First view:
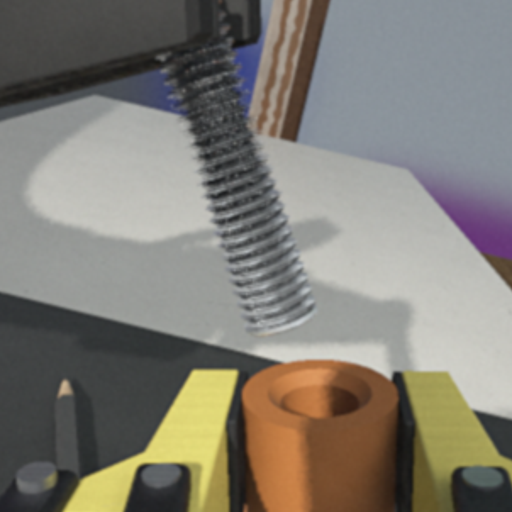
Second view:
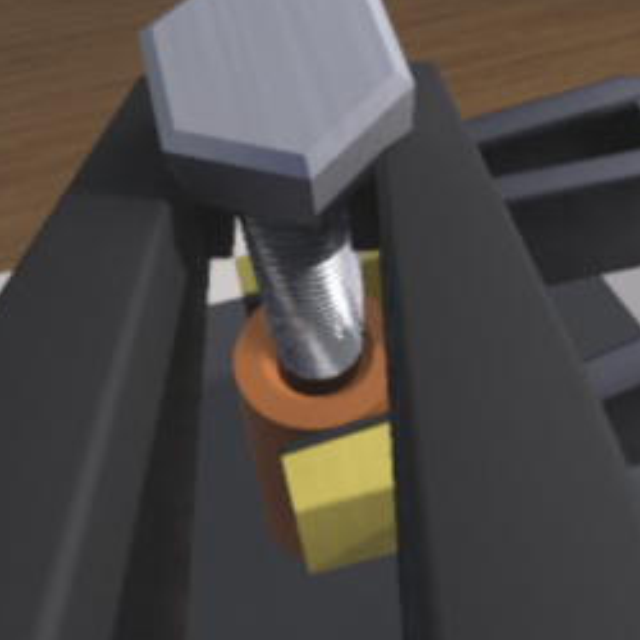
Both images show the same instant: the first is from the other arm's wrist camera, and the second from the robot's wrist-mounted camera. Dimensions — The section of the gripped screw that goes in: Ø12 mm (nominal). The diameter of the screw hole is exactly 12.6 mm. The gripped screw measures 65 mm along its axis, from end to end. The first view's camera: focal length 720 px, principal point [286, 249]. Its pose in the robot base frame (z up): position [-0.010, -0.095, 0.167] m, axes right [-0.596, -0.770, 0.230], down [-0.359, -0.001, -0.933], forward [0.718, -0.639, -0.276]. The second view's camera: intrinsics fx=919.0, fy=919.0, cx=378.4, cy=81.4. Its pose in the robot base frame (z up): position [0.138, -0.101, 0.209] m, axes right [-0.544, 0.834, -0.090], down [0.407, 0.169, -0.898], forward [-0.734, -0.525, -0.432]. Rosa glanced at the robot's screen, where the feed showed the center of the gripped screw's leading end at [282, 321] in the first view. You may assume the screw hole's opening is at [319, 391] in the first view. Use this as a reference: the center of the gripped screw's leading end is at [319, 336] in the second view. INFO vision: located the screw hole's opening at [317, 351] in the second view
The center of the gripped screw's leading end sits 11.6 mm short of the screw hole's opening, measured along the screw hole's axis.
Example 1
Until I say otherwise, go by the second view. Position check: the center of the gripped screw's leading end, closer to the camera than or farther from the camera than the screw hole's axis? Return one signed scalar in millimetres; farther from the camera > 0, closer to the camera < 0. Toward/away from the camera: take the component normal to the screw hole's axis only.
-5.7

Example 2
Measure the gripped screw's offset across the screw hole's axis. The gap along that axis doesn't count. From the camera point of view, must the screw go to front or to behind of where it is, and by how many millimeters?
To behind, 5.7 mm

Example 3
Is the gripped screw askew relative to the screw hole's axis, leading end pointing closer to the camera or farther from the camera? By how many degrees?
17° farther

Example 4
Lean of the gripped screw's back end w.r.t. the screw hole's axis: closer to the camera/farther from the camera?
closer

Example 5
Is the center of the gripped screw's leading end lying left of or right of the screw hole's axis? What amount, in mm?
0.4 mm right
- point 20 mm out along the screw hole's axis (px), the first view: [319, 270]
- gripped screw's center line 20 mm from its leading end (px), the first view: [243, 198]
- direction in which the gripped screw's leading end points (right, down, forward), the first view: [0.29, 0.94, 0.18]
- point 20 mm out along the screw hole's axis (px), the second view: [308, 262]
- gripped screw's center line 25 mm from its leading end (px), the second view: [307, 262]
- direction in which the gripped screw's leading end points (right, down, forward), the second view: [0.00, 0.56, 0.83]
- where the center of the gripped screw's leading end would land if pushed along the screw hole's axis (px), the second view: [324, 385]
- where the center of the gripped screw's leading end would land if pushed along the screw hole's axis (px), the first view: [283, 389]

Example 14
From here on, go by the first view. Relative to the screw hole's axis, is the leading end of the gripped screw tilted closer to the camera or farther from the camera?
closer

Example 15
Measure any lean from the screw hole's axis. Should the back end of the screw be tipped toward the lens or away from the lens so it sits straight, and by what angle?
Toward the lens, 5°
